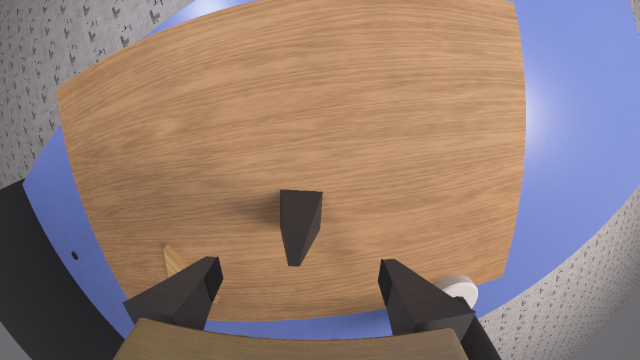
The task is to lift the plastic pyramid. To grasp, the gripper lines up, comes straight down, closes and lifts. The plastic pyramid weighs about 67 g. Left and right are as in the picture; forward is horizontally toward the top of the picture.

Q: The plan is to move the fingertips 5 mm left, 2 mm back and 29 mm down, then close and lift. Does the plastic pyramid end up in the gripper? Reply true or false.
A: false

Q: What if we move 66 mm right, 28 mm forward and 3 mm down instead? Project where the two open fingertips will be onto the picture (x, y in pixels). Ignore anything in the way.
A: [330, 226] and [480, 220]

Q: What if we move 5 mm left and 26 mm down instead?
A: [226, 245] and [364, 247]

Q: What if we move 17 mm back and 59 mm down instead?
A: [246, 242] and [362, 243]

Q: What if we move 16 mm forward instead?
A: [216, 246] and [382, 248]
